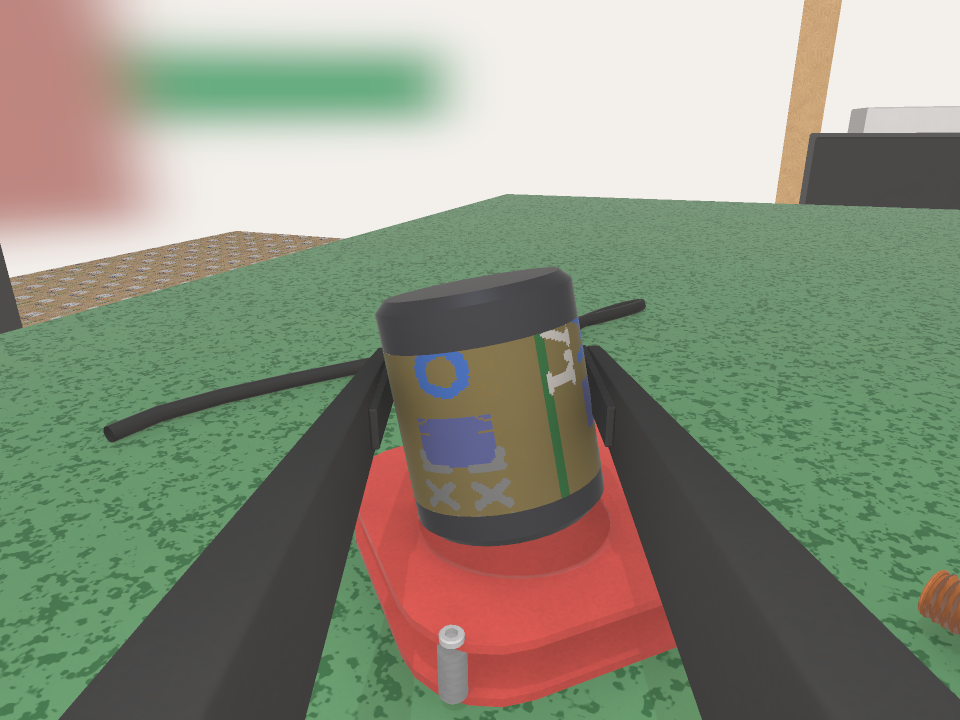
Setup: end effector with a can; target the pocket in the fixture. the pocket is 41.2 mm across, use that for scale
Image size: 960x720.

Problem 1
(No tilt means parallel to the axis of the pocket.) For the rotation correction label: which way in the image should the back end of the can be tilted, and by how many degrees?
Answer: Right, 10.3°

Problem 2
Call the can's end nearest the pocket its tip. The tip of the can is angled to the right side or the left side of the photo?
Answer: It is angled to the right side.

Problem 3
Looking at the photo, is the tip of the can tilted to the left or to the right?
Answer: To the right.

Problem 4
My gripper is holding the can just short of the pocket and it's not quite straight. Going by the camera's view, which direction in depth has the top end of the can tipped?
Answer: Away from the camera

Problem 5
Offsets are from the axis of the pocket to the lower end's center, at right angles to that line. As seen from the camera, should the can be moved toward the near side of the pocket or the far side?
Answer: far

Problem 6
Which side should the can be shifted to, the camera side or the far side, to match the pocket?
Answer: The far side, 6.6 mm.
